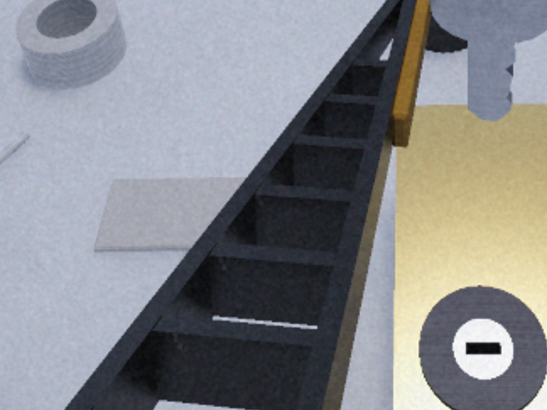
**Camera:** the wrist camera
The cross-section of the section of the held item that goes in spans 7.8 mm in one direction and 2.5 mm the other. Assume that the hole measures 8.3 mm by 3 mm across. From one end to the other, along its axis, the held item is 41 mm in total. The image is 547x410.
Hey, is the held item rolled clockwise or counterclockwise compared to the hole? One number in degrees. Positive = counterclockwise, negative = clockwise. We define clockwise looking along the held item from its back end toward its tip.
-5

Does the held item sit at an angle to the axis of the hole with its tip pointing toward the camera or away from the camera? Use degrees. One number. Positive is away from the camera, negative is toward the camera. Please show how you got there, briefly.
Tip at (490,115)
20 mm back along its center line: (492,40)
If it were straight, that would be at (492,42)
The difference has a component of 2.2 px away from the camera
At about 4.91 px/mm, that's 2.2 / 4.91 = 0.4 mm
Its back end leans asin(0.4 / 20) = 1° that way, so its tip points toward the camera
=> -1

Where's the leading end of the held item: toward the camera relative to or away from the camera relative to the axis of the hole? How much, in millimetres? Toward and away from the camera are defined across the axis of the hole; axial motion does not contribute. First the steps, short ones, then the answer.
Tip at (490,115), hole at (483,348)
Gap along the axis ≈ 89.4 mm
Pushed straight in, it lands at (482,337)
Its miss has a component of 11.0 px away from the camera
Scale that way ≈ 4.34 px/mm
Offset = 11.0 / 4.34 = 2.5 mm
=> away, 2.5 mm

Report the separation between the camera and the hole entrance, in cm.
25.5 cm

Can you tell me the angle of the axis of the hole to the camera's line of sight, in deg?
23°

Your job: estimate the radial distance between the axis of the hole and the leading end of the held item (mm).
2.5 mm
